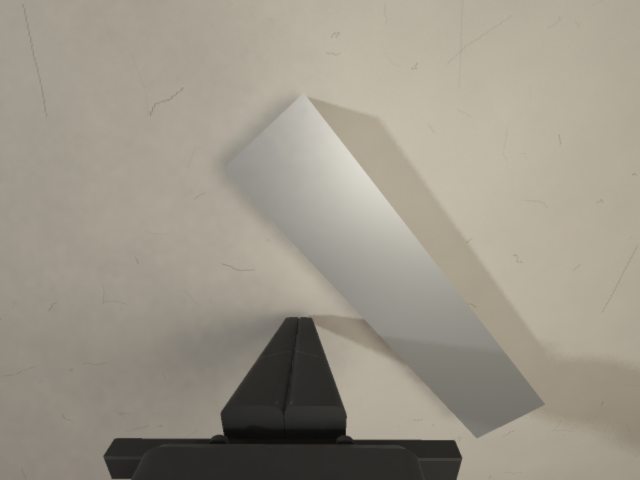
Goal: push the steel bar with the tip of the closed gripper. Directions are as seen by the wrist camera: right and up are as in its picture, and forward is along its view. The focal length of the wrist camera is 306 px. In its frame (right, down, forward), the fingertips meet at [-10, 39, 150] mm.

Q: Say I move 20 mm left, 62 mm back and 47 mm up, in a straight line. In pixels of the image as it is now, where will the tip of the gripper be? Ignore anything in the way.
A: [215, 213]

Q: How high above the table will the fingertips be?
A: 46 mm

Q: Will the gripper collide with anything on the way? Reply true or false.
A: false
